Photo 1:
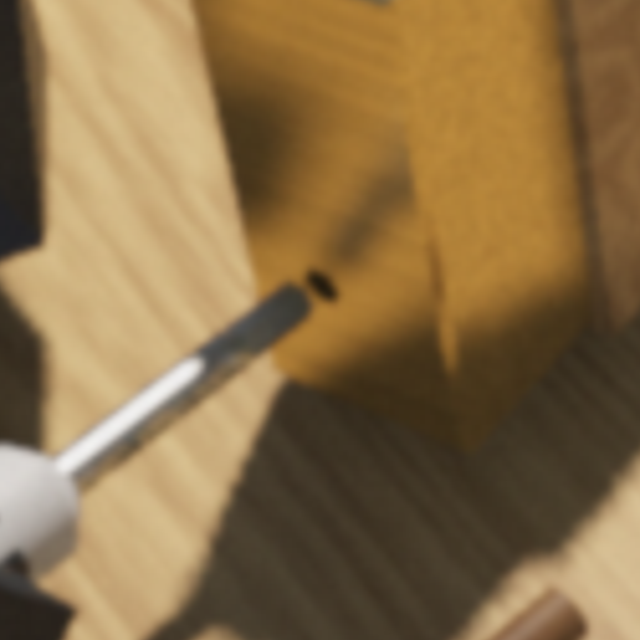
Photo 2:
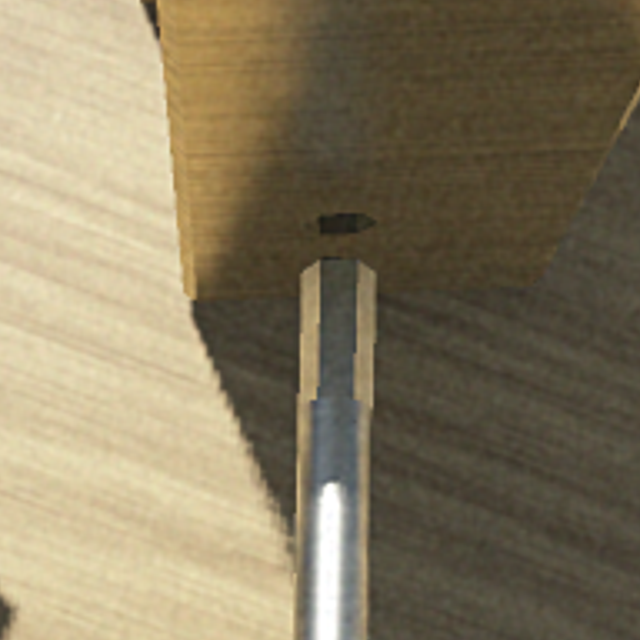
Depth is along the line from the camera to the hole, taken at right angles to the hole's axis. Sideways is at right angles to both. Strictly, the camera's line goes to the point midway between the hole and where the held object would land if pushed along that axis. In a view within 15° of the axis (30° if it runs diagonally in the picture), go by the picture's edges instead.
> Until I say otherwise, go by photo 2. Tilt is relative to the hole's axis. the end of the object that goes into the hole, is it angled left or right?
right
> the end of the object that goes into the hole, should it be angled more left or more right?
left
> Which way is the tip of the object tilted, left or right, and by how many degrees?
Right, 4 degrees
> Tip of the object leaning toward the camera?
No
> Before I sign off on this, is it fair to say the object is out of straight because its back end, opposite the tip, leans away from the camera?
No
